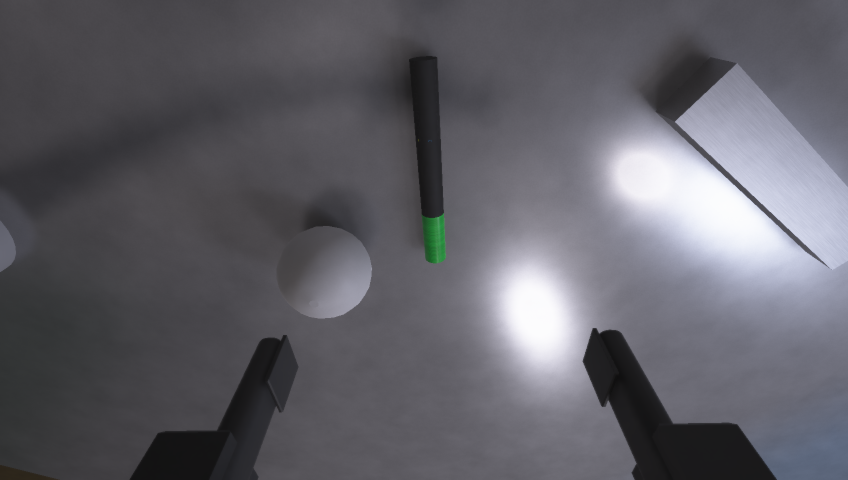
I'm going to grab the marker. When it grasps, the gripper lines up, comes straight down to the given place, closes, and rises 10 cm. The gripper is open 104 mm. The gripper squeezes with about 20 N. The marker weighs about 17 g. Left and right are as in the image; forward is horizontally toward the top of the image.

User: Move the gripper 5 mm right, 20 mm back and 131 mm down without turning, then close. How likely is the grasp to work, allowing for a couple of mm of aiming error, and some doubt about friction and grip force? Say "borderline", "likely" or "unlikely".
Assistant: unlikely

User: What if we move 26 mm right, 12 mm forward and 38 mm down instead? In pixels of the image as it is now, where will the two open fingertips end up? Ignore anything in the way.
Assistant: (376, 260) and (624, 253)

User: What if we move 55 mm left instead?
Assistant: (139, 350) and (428, 343)

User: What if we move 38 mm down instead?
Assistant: (319, 282) and (555, 275)

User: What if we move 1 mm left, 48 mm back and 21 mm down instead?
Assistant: (323, 382) and (543, 378)

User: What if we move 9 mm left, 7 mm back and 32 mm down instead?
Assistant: (297, 302) and (534, 296)

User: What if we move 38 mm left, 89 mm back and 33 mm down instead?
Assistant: (274, 407) and (458, 404)

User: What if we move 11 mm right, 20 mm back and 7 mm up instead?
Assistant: (327, 400) and (610, 395)

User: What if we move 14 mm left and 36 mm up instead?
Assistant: (202, 455) and (580, 450)
